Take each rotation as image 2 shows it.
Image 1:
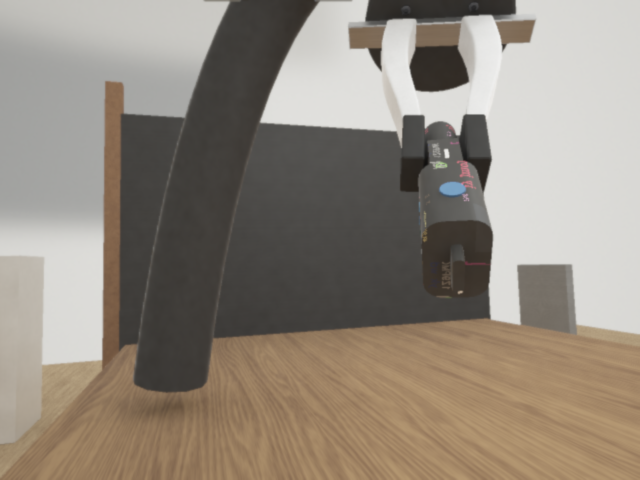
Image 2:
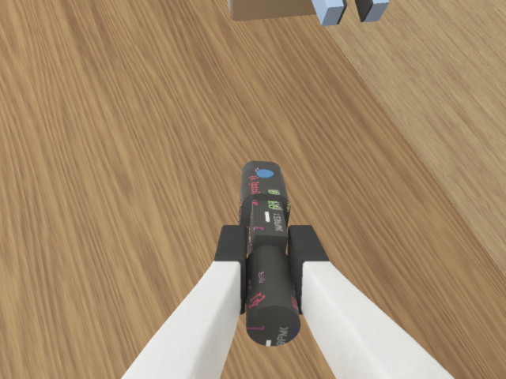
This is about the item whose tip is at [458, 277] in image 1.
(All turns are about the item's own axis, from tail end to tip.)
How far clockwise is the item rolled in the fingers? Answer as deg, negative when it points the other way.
5
